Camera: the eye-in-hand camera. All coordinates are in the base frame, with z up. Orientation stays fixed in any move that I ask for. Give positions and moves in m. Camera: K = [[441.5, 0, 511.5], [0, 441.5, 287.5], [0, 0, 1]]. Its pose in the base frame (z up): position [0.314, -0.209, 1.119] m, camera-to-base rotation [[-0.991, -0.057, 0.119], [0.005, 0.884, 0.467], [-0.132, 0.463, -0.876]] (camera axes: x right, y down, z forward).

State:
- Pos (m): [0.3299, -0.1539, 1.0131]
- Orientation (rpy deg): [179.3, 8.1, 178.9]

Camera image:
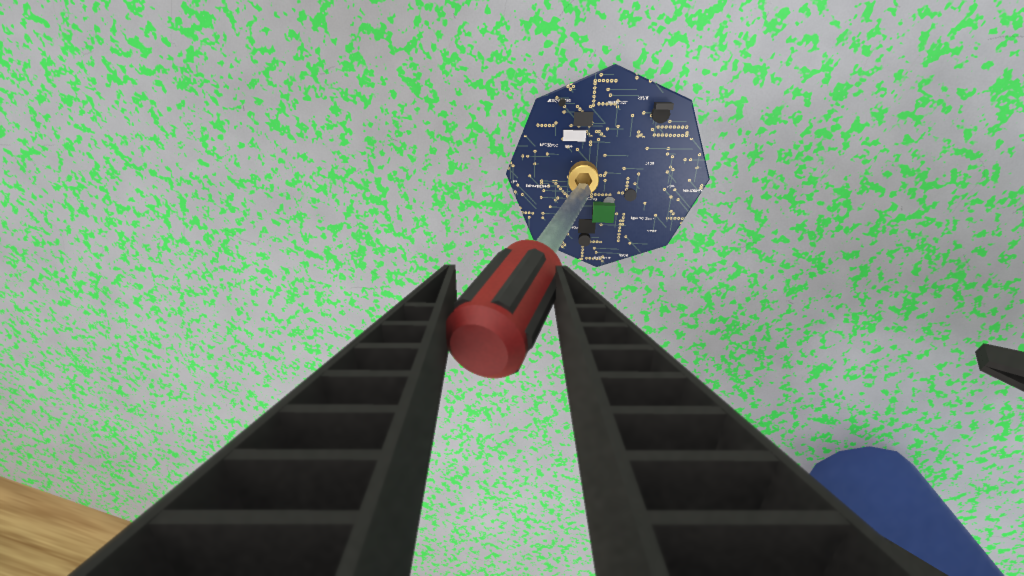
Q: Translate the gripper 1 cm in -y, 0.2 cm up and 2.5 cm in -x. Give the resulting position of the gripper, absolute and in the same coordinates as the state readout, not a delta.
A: [0.3049, -0.1639, 1.0151]
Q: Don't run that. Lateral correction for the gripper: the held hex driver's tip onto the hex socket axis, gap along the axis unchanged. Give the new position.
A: [0.3298, -0.1563, 1.0131]
